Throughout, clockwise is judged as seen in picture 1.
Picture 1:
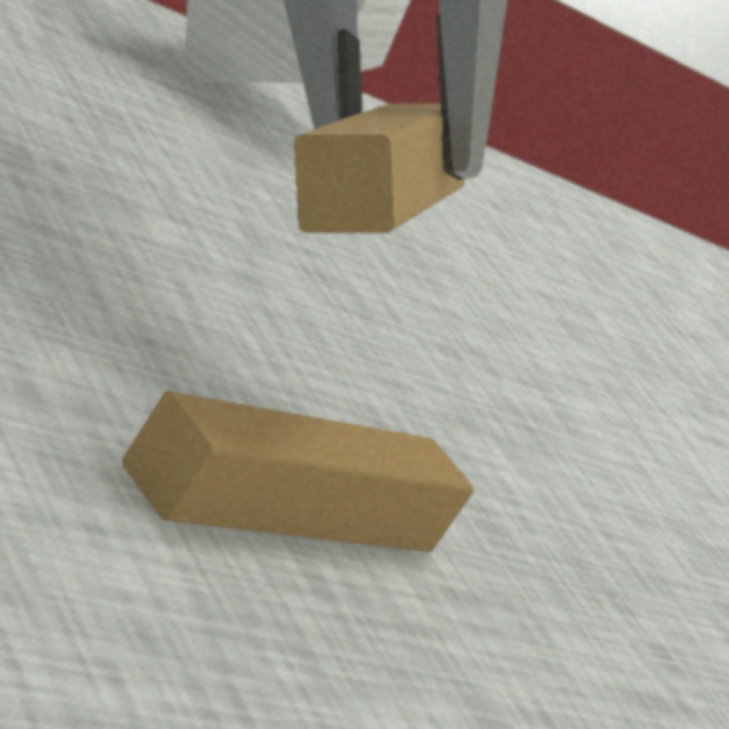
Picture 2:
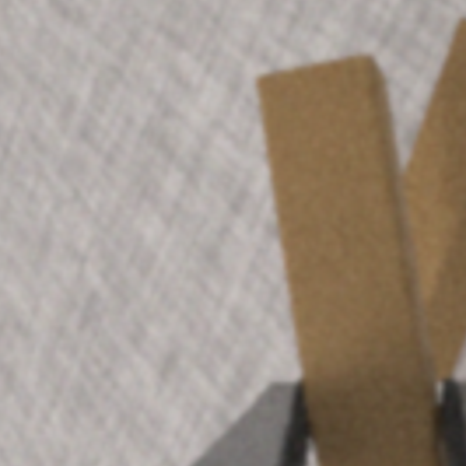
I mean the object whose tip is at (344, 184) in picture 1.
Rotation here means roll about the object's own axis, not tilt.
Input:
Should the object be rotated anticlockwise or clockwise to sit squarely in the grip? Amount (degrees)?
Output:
Anticlockwise, 8°
